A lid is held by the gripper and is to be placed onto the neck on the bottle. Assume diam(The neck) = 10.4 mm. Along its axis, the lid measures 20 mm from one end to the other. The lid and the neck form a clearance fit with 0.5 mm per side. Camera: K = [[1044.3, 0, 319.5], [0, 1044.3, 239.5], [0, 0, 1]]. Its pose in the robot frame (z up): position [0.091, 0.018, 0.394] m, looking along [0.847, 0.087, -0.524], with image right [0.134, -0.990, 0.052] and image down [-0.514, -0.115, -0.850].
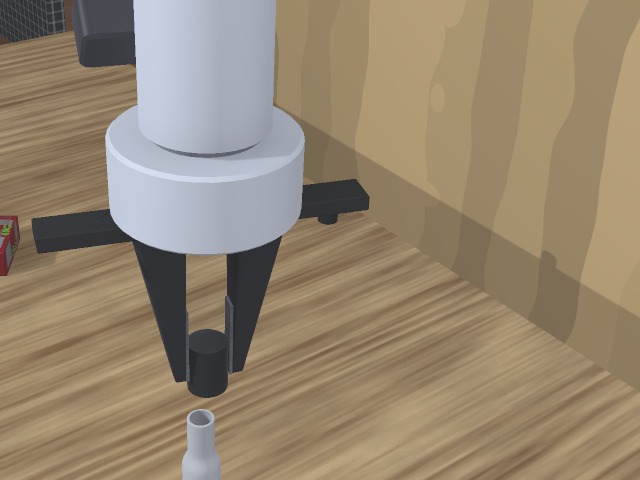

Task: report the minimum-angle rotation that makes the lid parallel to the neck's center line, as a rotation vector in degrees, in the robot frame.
[1, -1, 0]
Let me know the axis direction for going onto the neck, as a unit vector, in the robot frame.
[0.00, 0.00, -1.00]
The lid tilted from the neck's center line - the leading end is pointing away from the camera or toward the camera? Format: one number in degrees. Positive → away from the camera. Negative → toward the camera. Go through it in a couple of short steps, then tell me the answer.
If it were straight, the lid would be seen about 50° from end-on
It's seen about 51° from end-on
Its upper end leans 51 - 50 = 1° away from the camera, so its leading end points toward the camera
=> -1
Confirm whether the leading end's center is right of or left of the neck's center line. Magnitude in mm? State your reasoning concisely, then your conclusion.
Leading end at (207, 385), neck at (200, 417)
Gap along the axis ≈ 12.0 mm
Pushed straight on, it lands at (207, 410)
Its miss has a component of 6.9 px right
Scale that way ≈ 2.68 px/mm
Offset = 6.9 / 2.68 = 2.6 mm
=> right, 2.6 mm
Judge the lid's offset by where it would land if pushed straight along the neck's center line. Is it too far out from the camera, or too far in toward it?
Too far out from the camera, 4.2 mm.
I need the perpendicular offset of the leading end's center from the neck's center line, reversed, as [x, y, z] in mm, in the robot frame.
[-4.7, 1.5, 0.0]
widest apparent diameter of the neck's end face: 28 px
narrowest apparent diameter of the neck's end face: 18 px
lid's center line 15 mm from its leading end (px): (207, 353)
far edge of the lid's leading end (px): (207, 373)
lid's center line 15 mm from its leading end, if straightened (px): (207, 353)
